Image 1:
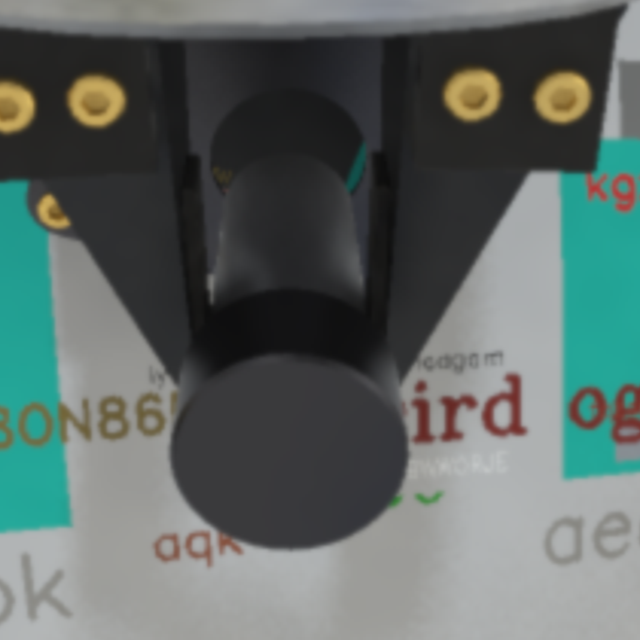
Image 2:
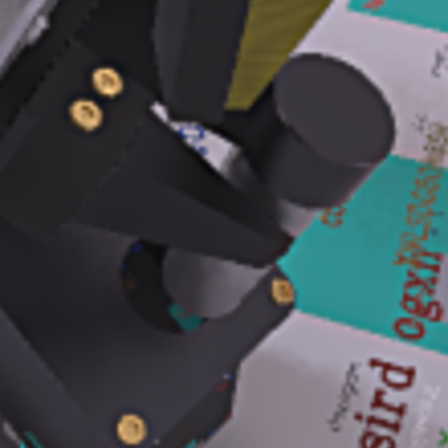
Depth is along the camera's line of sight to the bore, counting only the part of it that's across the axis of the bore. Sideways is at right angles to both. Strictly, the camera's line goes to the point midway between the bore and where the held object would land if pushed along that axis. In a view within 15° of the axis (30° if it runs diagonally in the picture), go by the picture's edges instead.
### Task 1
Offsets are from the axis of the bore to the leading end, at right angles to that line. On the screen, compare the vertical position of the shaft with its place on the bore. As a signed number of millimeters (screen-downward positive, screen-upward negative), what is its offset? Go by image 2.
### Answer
+3.9 mm
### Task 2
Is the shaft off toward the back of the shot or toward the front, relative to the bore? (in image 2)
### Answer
Toward the back
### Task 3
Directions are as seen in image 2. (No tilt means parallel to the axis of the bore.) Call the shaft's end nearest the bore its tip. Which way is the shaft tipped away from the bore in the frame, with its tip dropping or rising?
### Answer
dropping
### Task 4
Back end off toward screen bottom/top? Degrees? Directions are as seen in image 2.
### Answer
Toward screen top, 8°
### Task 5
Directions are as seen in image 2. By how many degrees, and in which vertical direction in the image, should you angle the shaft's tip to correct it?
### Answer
8° up
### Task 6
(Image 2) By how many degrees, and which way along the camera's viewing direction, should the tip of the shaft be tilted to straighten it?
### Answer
3° toward the camera
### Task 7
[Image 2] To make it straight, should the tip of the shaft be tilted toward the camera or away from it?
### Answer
The tip should be tilted 3° toward the camera.
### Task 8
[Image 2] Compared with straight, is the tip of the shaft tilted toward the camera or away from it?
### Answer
The tip is tilted 3° away from the camera.
